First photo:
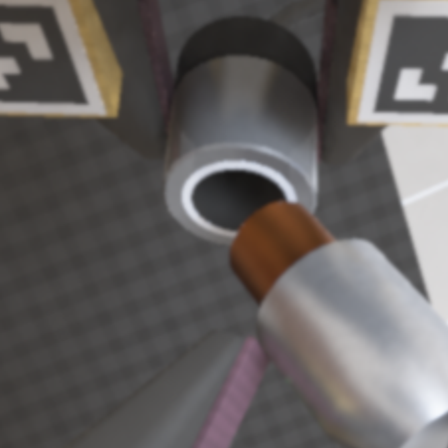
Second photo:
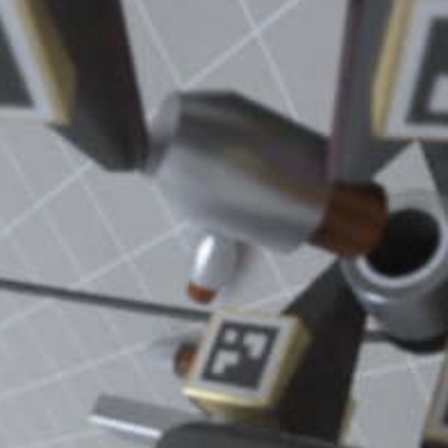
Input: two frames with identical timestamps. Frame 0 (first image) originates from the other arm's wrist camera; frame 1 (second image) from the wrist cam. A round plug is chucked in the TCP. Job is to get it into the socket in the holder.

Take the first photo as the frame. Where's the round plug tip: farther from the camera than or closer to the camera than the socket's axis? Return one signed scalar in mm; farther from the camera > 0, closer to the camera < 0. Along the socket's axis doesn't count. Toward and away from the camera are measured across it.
-0.6

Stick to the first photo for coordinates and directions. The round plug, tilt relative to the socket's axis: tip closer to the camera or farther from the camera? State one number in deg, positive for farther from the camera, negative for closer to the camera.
+14

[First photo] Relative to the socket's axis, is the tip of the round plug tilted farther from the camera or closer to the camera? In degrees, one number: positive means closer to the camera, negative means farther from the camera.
-14

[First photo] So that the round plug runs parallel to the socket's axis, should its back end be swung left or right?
Left

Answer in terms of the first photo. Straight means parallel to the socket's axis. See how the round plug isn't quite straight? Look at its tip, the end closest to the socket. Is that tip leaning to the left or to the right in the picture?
Left
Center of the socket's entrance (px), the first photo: (239, 202)
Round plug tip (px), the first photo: (263, 234)
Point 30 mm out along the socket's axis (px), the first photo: (227, 403)
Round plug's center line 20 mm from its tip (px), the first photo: (346, 333)
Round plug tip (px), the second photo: (371, 225)
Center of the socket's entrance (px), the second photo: (401, 243)
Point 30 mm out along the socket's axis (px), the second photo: (344, 120)
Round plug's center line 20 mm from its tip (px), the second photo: (266, 181)
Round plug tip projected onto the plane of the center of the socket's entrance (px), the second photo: (380, 243)
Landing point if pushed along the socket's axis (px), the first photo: (265, 201)
